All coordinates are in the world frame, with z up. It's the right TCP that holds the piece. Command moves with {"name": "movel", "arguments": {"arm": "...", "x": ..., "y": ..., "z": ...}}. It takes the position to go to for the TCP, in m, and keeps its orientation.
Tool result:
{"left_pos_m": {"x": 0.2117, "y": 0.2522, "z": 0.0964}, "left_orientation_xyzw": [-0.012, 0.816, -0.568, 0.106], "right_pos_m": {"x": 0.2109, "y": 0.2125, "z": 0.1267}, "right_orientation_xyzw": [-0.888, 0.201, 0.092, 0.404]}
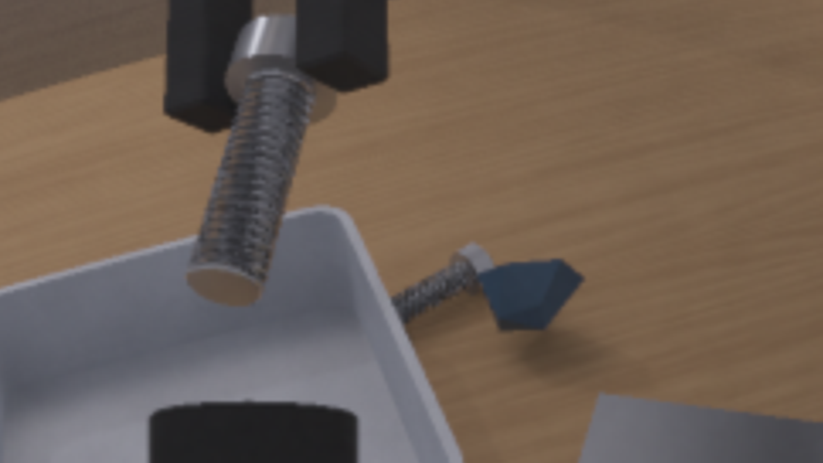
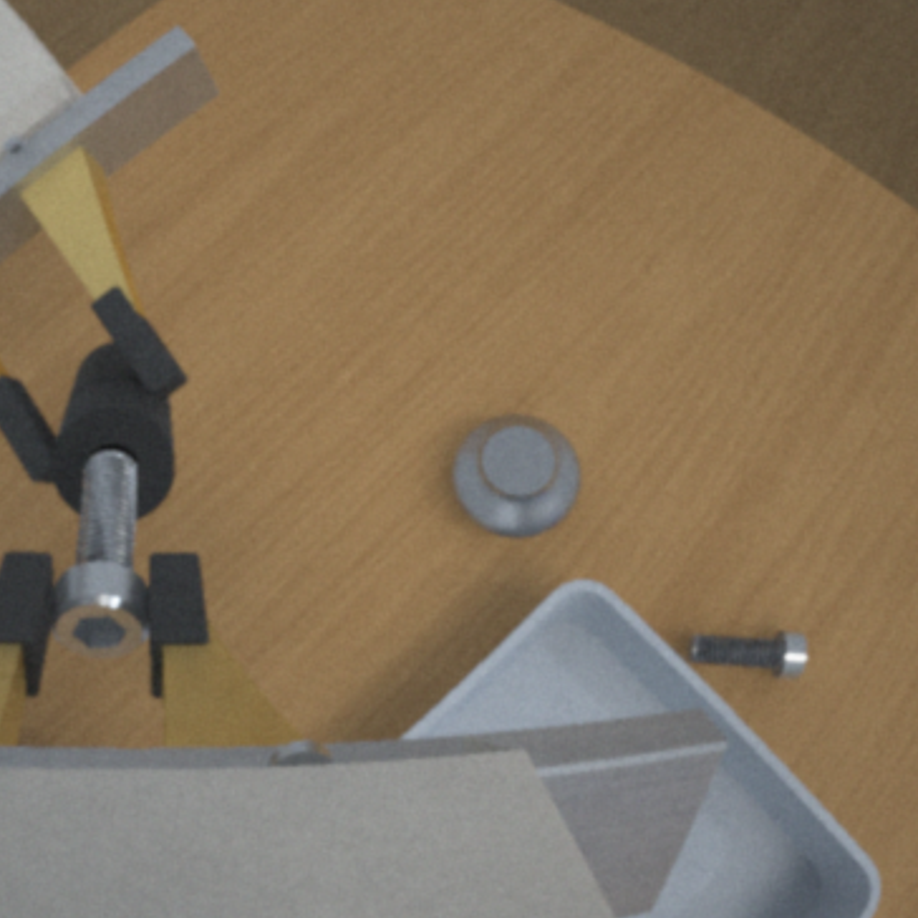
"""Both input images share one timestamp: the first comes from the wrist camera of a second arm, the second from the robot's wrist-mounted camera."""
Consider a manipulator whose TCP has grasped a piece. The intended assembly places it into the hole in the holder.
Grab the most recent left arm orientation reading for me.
[-0.012, 0.816, -0.568, 0.106]
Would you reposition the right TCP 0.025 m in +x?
{"name": "movel", "arguments": {"arm": "right", "x": 0.2359, "y": 0.2125, "z": 0.1267}}
